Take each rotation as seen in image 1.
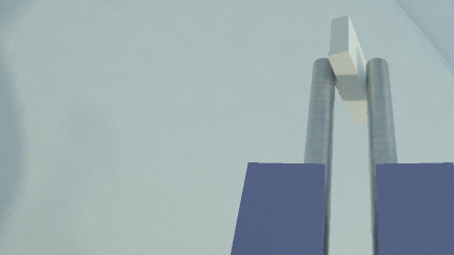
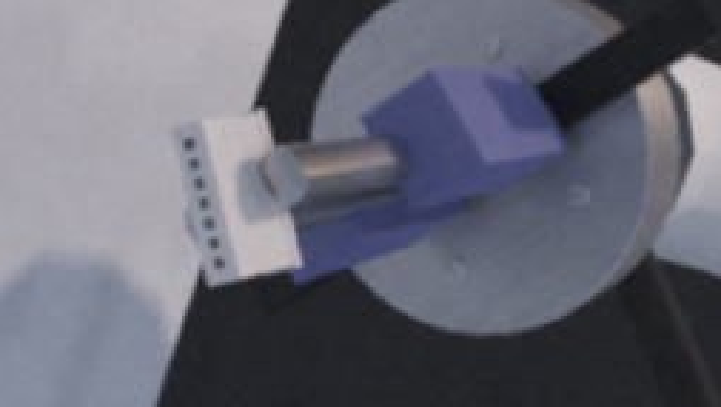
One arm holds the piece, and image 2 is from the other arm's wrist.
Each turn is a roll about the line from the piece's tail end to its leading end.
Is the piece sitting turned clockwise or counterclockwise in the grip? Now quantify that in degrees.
18° counterclockwise
